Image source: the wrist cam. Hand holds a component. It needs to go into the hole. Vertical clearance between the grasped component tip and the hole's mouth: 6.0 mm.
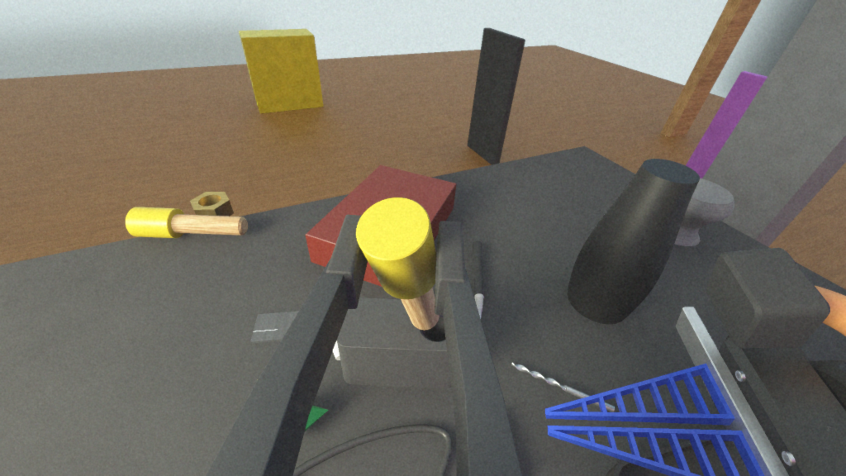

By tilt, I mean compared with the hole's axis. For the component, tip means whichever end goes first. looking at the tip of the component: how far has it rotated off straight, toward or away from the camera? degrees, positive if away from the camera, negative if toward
+19°
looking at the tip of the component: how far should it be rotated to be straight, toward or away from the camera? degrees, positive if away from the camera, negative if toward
-19°
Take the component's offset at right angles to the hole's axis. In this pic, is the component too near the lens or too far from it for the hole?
Too far
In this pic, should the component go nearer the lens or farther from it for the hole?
Nearer
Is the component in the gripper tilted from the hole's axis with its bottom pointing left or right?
Right
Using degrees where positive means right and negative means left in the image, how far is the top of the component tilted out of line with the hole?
-8°
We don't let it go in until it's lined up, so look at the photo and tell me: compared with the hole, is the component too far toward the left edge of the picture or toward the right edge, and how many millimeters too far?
Toward the left edge, 8 mm
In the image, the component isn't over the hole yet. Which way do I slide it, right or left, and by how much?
Right, 8 mm
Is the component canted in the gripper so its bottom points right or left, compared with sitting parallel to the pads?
Right
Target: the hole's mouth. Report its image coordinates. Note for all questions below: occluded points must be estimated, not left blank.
x=436, y=326
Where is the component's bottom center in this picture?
x=425, y=316
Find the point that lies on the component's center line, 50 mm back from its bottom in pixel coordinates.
x=412, y=282
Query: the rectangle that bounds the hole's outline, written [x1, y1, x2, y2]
[421, 314, 451, 340]
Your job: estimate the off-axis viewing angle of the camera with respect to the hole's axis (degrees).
36°
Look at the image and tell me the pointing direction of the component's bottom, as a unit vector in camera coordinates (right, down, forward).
[0.14, 0.53, 0.84]
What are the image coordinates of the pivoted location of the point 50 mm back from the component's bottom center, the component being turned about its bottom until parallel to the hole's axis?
x=430, y=256
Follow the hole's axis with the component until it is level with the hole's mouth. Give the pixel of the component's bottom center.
x=424, y=322
